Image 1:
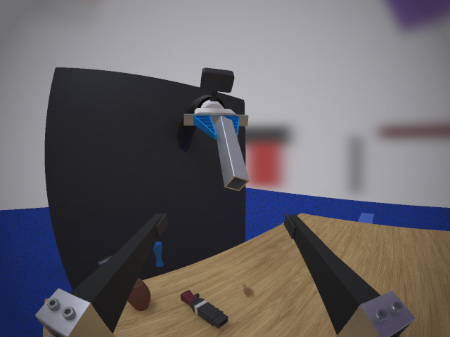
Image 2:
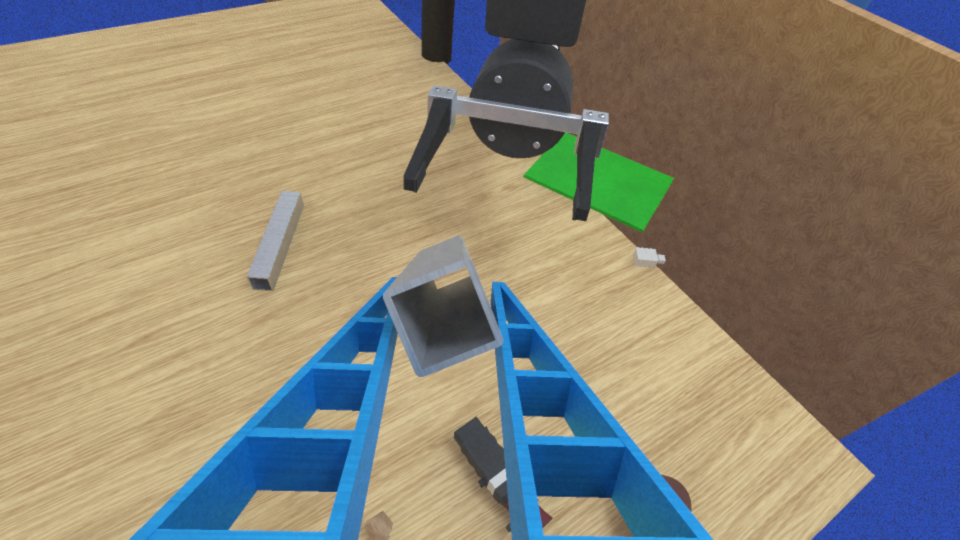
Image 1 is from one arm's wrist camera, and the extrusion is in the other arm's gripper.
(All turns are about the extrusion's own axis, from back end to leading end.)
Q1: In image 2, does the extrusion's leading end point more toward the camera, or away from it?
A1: away

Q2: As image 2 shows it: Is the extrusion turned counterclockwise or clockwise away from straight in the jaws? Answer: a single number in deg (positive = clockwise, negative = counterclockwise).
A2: -25
